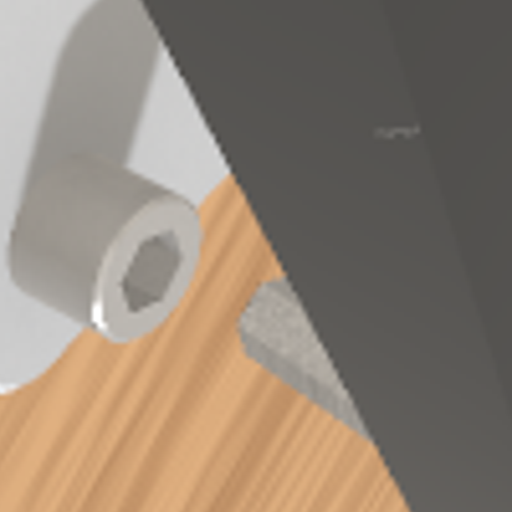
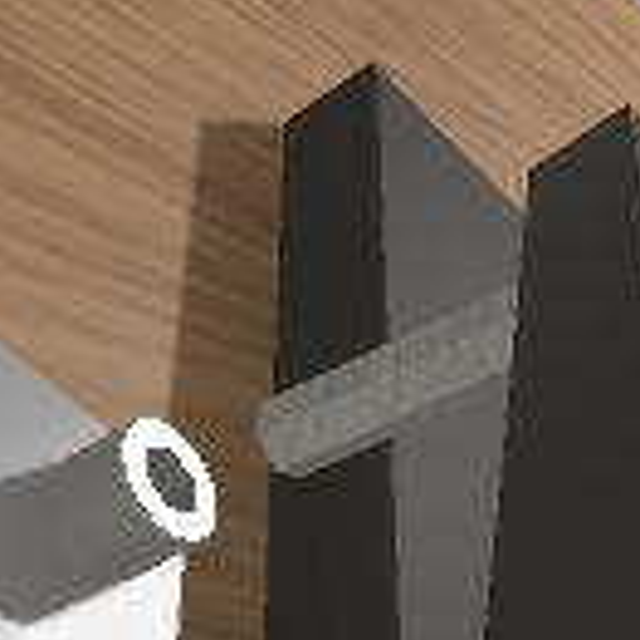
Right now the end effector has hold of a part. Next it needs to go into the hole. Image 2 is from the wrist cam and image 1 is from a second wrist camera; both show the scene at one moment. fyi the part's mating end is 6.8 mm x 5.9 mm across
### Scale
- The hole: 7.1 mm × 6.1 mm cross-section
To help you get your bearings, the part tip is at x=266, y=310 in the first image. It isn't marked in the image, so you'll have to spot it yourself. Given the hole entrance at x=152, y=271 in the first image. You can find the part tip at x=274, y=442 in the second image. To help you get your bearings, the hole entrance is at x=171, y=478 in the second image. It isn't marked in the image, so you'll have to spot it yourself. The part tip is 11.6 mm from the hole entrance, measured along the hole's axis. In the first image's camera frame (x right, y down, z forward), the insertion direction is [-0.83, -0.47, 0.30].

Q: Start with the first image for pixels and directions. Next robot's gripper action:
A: Tilt the part's tail end 6 degrees toward the top of the picture and 3 degrees to the far side, pivoting on its tip. Move the part 1 mm toward the bottom of the picture and 2 mm to the far side. Then guide it straight in.
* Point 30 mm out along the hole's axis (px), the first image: x=477, y=441
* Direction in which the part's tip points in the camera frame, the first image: [-0.76, -0.55, 0.34]
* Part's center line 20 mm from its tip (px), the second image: x=491, y=343
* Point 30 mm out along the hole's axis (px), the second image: x=456, y=312
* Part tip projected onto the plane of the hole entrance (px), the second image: x=168, y=501
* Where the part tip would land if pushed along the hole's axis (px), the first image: x=145, y=248
